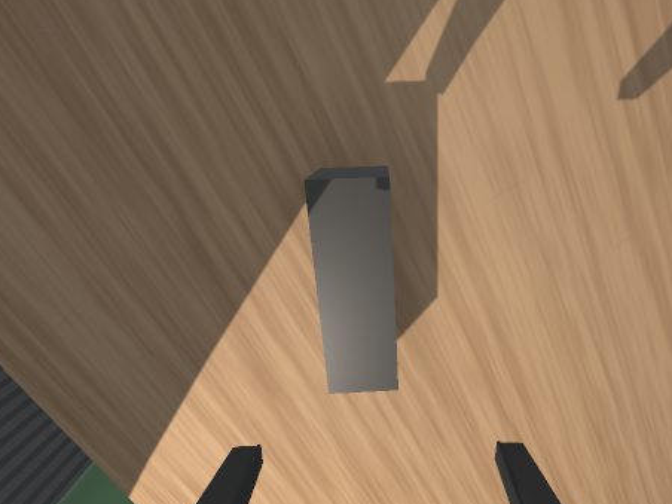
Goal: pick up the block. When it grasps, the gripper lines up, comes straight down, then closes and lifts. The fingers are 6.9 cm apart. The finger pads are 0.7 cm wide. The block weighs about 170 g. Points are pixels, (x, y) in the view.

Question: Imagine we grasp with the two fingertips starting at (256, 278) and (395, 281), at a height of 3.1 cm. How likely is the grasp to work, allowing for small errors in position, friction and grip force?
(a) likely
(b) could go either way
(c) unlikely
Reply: b
